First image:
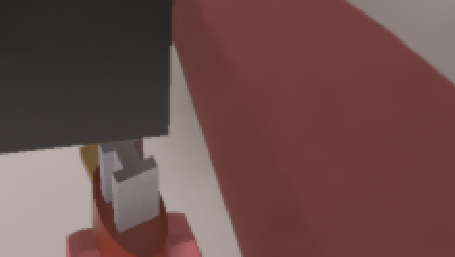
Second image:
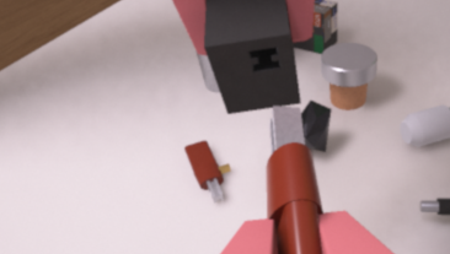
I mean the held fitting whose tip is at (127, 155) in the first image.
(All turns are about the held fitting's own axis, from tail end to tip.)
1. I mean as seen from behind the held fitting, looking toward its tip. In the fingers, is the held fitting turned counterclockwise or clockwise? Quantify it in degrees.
13 degrees clockwise

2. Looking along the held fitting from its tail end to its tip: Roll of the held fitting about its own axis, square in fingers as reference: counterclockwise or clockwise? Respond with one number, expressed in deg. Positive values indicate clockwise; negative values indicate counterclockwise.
13

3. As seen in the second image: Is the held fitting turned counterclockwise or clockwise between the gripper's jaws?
Clockwise
